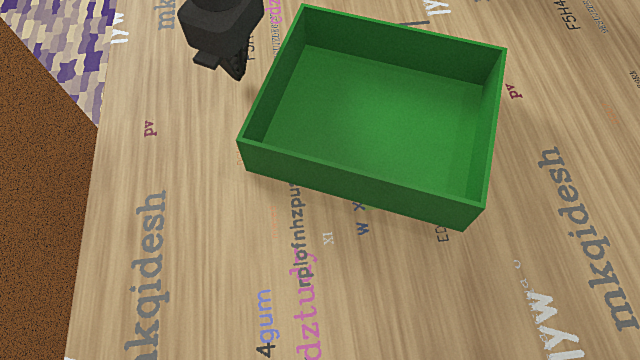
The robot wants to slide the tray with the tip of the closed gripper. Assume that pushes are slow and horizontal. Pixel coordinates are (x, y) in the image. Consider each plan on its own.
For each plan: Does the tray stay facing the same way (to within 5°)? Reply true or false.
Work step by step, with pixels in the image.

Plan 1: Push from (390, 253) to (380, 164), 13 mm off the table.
Center of mass: (375, 115)
The line of the push goes through the center of mass.
That leaves almost no lever to turn it.
Answer: true

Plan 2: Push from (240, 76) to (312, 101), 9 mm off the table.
Center of mass: (375, 115)
Looking along the push, its line passes 3 mm right of the center of mass.
That leaves almost no lever to turn it.
Answer: true
